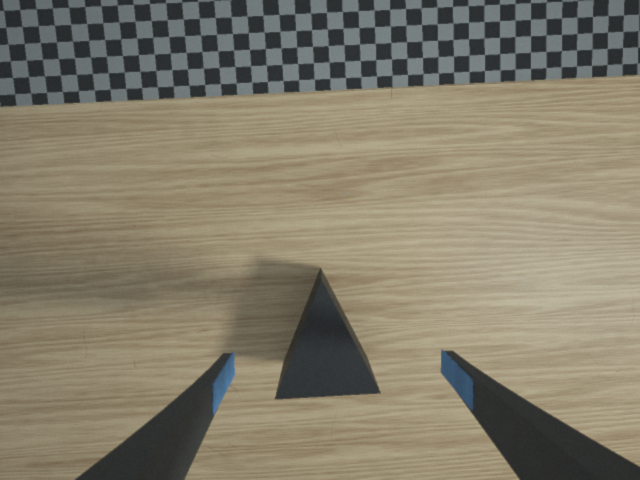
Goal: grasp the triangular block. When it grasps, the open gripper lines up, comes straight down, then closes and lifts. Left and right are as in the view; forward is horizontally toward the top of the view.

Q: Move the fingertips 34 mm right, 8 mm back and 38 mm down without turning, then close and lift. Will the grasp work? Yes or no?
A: No

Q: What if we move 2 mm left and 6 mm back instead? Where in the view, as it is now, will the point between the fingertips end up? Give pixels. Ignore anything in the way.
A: [333, 374]

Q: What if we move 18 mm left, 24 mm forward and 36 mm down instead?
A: [303, 290]
